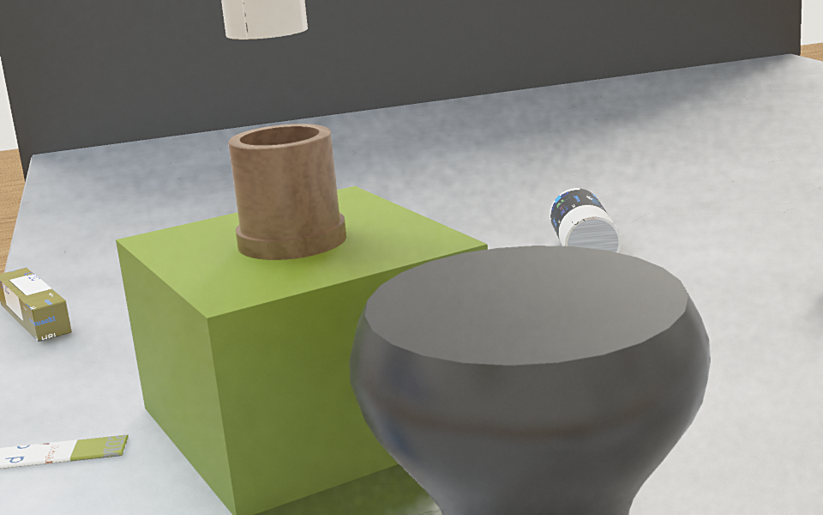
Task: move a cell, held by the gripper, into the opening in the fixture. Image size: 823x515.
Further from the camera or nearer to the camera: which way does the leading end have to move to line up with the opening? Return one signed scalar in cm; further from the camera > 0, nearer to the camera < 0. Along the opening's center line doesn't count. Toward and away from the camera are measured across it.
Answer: 0.00

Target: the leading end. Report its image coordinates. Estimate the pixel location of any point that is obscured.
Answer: (267, 32)

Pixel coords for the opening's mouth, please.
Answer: (279, 135)

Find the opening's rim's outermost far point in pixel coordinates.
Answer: (278, 127)

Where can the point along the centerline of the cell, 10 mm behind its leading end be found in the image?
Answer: (264, 7)

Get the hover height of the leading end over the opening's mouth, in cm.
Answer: 4.25 cm

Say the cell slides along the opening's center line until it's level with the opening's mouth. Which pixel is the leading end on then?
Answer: (279, 135)

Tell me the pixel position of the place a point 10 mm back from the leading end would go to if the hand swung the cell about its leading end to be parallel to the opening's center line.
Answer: (264, 7)
